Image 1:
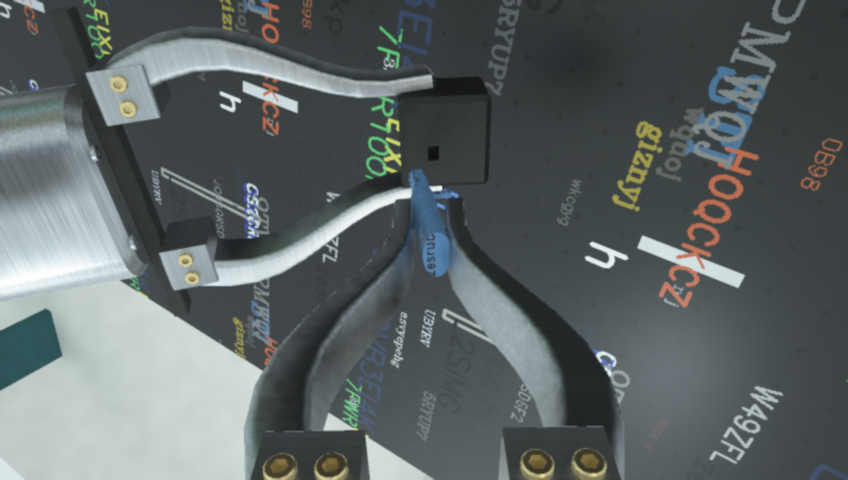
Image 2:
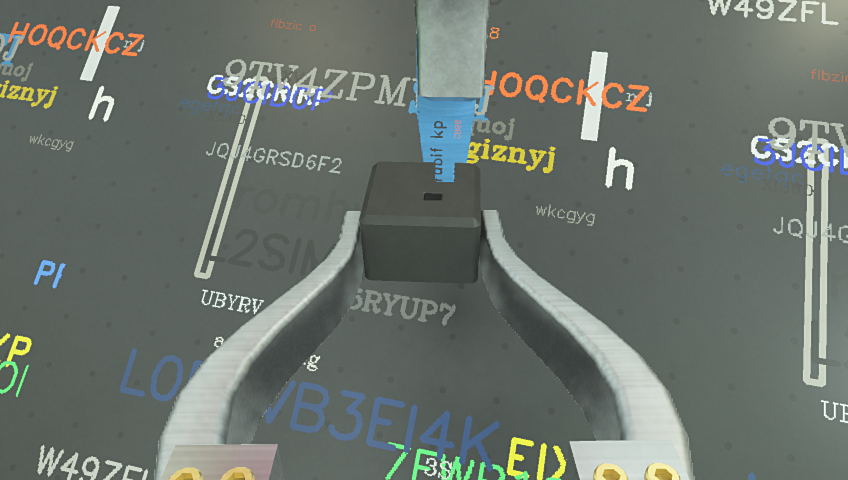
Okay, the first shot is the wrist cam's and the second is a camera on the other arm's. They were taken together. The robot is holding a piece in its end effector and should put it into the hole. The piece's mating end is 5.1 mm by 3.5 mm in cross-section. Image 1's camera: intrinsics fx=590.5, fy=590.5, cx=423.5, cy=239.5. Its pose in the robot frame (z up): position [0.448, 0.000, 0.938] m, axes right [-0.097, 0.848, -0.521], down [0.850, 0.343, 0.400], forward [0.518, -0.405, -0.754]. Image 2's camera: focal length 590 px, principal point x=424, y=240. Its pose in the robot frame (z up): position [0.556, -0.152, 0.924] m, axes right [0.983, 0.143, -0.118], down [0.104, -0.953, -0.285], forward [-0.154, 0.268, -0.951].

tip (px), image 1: x=414, y=177
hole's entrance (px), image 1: x=433, y=153
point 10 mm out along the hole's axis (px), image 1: x=435, y=165
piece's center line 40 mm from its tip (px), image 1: x=432, y=237
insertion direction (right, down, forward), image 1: [-0.06, -0.52, 0.85]
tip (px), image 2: x=444, y=178
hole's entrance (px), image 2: x=432, y=196
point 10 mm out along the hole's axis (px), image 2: x=432, y=166
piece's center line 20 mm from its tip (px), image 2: x=445, y=107
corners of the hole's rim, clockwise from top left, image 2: x=423, y=192, x=442, y=192, x=441, y=200, x=422, y=199
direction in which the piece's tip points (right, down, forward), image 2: [0.01, 0.83, 0.56]
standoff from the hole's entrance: 10.9 mm
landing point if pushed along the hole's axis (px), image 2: x=444, y=211
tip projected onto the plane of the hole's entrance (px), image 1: x=413, y=164

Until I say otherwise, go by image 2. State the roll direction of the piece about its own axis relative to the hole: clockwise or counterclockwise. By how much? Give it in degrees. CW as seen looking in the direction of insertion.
0°

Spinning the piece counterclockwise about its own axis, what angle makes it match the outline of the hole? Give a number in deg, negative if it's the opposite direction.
0

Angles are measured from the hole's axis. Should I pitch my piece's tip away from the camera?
Yes.

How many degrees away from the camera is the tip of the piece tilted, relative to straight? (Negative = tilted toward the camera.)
-5°

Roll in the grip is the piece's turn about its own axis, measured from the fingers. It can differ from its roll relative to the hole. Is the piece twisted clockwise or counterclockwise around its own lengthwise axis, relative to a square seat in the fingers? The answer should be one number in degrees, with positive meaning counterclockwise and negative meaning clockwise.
0

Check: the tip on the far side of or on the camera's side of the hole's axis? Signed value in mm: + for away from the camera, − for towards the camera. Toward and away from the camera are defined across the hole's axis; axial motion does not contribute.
-7.6

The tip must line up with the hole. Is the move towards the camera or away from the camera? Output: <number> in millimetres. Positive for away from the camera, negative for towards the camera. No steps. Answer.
+7.6

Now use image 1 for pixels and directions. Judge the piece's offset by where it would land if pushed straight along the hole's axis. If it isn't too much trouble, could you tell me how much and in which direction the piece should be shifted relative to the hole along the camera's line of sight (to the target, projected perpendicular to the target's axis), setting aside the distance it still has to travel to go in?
3.0 mm toward the camera

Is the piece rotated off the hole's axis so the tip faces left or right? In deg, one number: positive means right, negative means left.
-5

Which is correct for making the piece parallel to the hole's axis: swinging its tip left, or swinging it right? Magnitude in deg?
right, 5°
